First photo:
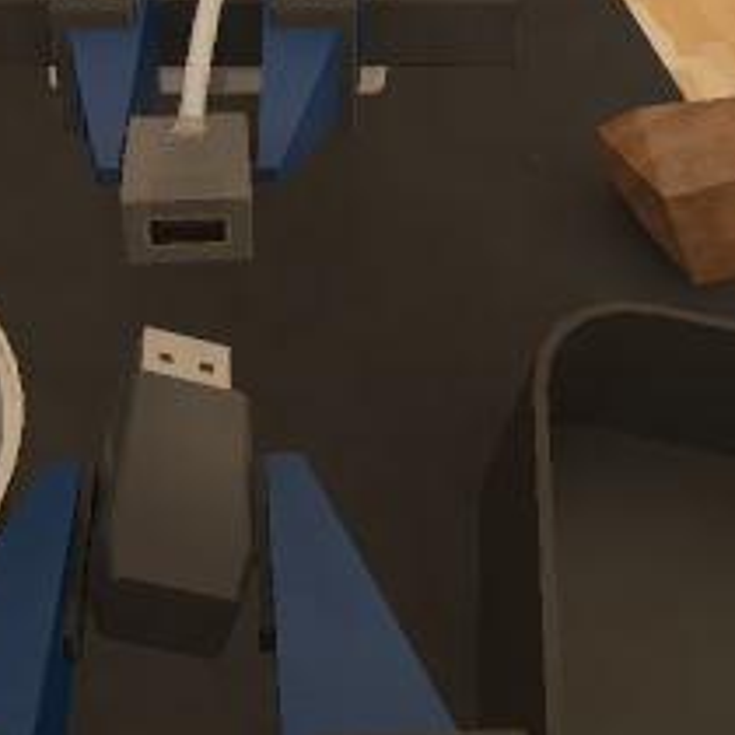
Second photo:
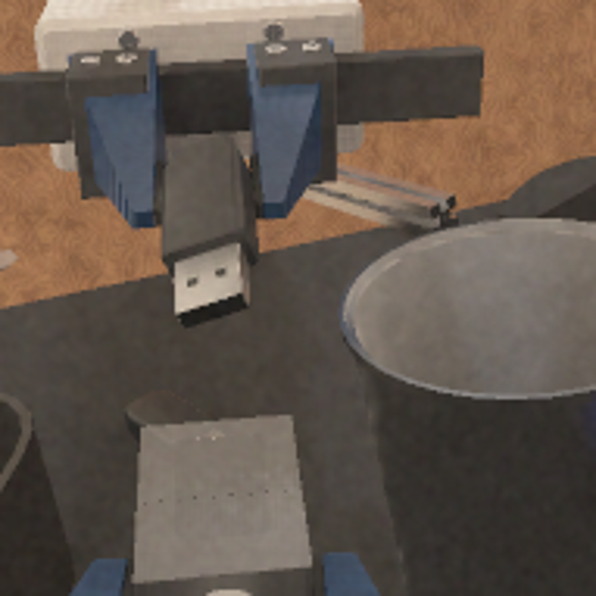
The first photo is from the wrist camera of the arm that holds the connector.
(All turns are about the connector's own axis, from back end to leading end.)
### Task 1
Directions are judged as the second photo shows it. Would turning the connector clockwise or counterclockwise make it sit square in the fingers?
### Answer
clockwise

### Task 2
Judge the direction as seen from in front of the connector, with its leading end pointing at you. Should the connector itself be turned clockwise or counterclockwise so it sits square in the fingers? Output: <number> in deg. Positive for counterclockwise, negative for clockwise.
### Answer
-19
